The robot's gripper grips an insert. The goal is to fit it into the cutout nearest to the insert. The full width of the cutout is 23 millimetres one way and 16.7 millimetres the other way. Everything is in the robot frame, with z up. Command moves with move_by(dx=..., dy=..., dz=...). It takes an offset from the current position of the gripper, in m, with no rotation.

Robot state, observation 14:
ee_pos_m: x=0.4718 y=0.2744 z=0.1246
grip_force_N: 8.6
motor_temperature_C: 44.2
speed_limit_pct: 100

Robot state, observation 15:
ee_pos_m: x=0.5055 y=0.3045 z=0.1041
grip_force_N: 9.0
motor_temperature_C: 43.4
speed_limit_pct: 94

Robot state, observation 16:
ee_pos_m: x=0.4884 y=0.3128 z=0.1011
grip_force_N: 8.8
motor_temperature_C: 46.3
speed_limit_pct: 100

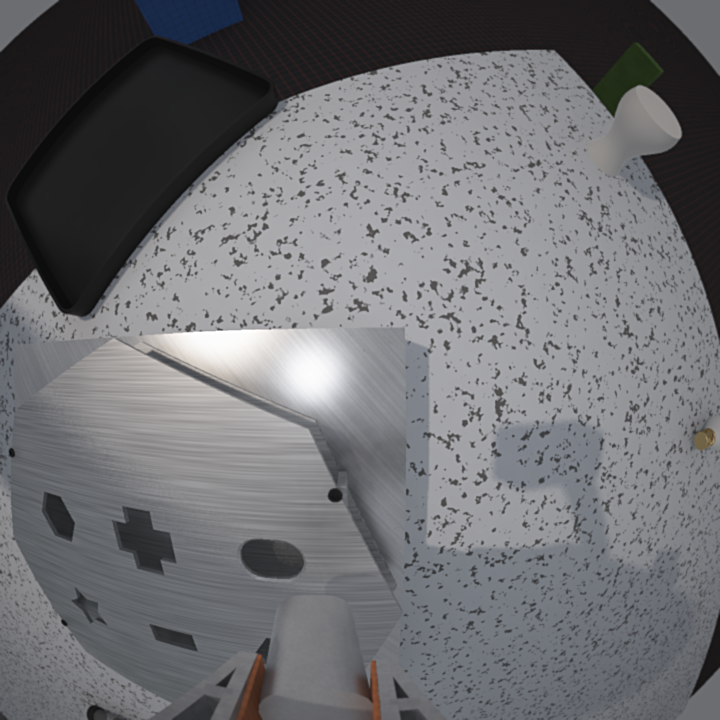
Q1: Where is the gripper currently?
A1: x=0.4884 y=0.3128 z=0.1011
